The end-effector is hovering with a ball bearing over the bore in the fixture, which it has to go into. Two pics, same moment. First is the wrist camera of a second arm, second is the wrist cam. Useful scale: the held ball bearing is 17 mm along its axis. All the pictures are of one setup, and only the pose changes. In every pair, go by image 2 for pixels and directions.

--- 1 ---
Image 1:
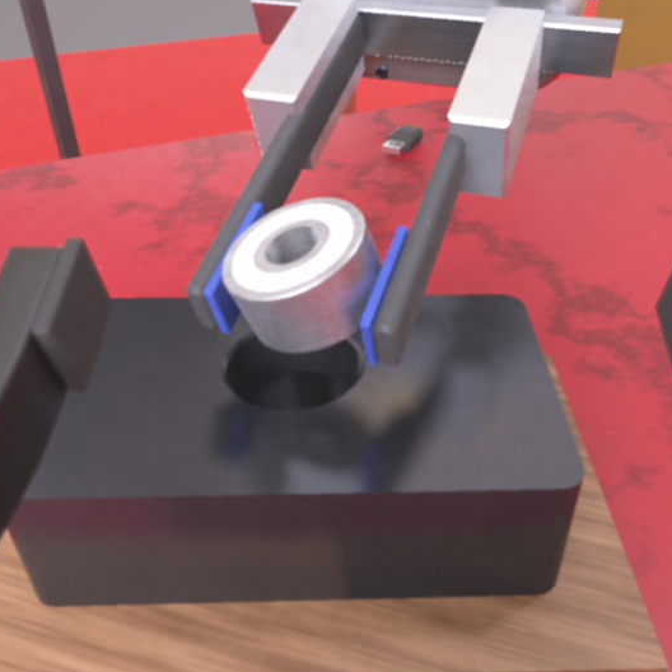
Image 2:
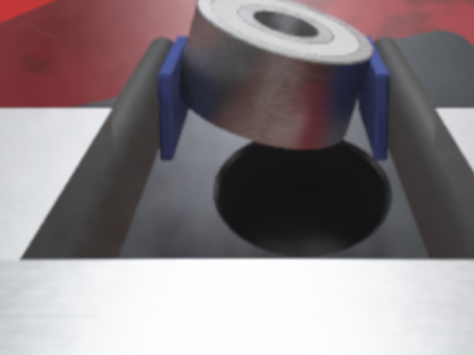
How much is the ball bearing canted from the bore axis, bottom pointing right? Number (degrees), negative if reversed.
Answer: -15.1
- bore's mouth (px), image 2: (302,188)
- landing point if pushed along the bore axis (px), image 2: (263,187)
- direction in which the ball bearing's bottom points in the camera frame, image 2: [-0.26, 0.92, 0.28]

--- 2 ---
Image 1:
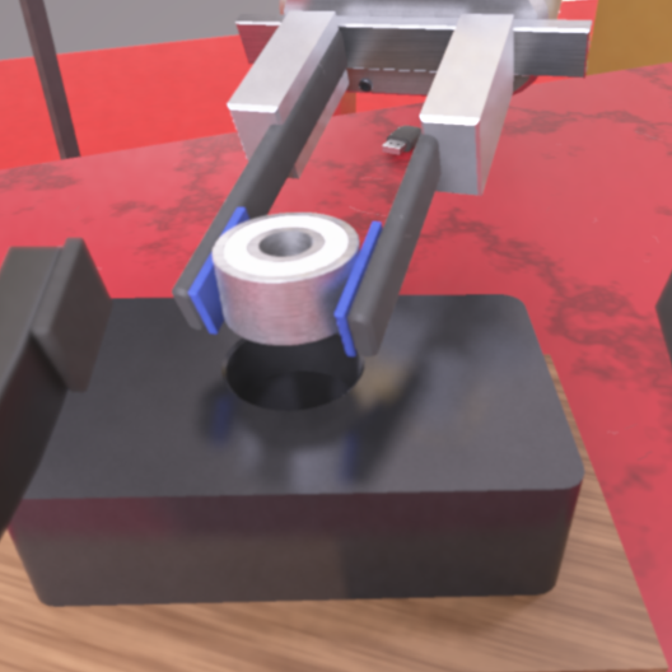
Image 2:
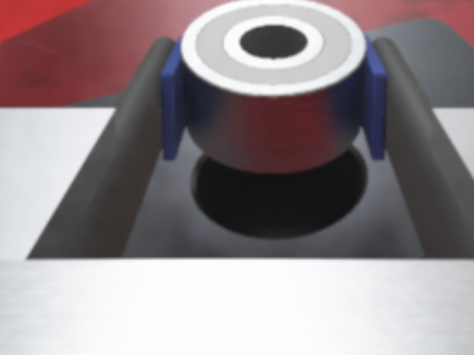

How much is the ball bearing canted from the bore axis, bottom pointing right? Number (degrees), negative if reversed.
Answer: -3.1
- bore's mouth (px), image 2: (278,174)
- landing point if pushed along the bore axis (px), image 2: (278,181)
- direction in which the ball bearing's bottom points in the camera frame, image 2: [0.00, 0.87, 0.49]

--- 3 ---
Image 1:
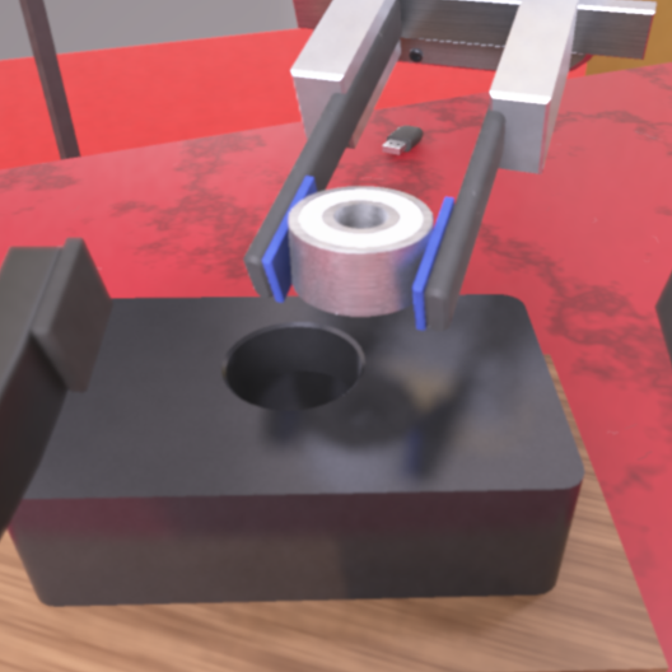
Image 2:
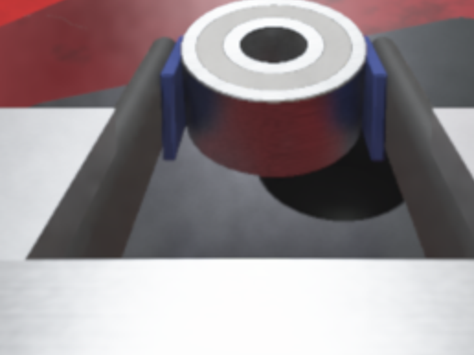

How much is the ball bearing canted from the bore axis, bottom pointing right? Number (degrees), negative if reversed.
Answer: 0.0
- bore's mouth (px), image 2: (338,160)
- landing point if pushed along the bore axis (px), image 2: (273,199)
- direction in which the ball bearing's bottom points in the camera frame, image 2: [0.00, 0.85, 0.52]

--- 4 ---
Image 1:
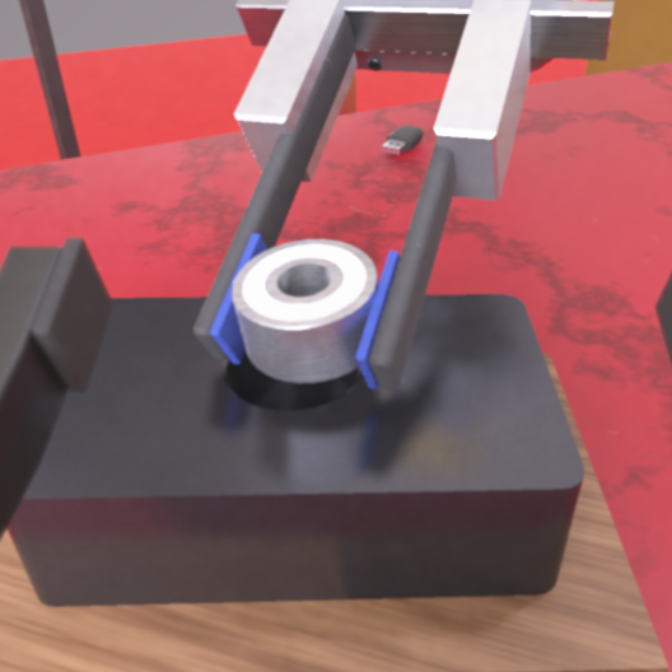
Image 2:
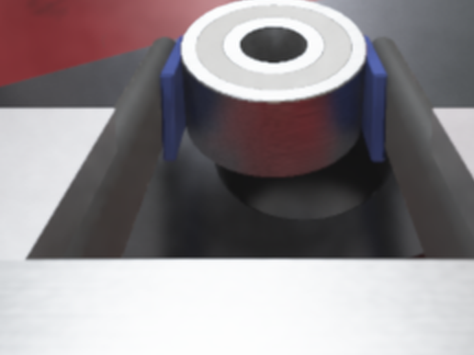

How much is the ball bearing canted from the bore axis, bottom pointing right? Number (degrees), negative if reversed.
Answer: -3.2
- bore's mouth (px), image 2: (304,146)
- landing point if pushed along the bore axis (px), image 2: (276,151)
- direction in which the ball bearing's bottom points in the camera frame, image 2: [0.00, 0.85, 0.52]
